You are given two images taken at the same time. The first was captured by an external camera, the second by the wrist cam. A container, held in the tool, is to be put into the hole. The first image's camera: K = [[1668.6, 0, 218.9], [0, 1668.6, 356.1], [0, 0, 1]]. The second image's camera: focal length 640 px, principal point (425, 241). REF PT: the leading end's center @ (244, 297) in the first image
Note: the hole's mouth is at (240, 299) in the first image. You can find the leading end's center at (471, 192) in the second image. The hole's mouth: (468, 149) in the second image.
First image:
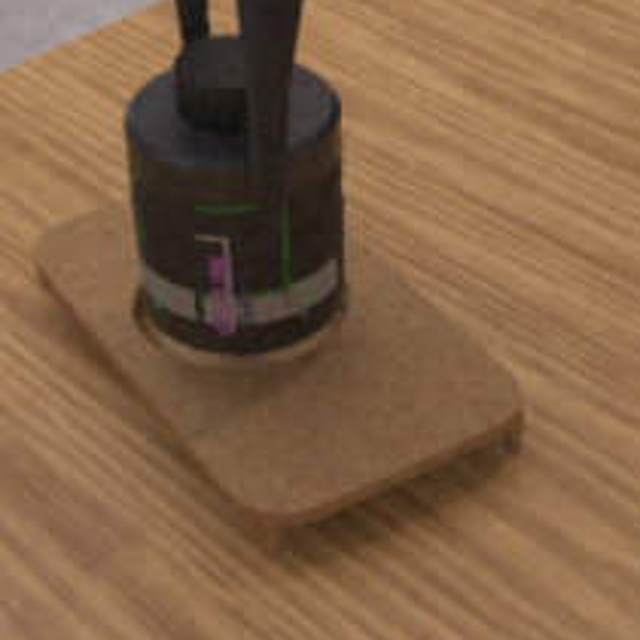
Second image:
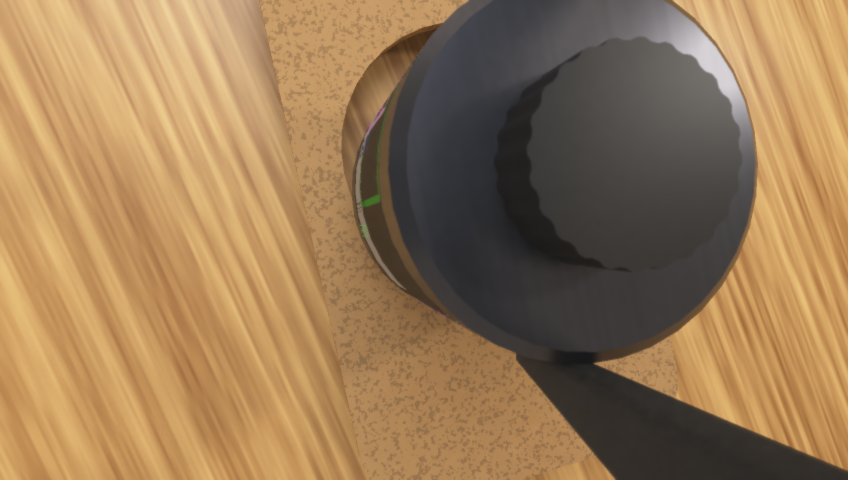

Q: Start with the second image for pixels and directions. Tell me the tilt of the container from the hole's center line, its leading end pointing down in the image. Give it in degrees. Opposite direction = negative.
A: 0
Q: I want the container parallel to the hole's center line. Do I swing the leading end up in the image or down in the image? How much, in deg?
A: 0°
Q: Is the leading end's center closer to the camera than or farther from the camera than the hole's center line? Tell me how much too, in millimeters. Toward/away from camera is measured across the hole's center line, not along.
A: closer, 5.3 mm
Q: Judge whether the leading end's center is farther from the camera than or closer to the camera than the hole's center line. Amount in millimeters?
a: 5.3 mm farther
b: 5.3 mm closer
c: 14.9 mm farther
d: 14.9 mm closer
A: b
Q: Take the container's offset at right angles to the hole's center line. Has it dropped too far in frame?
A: Yes
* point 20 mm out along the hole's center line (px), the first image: (236, 239)
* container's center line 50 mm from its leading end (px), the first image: (233, 135)
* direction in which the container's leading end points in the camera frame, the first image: [0.06, 0.77, 0.63]
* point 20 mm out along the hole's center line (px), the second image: (494, 136)
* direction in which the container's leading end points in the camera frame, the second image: [-0.20, -0.02, 0.98]
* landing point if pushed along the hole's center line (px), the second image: (461, 194)
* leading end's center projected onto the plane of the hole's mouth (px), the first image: (246, 322)
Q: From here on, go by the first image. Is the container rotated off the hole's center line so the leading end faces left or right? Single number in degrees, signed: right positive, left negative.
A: 0
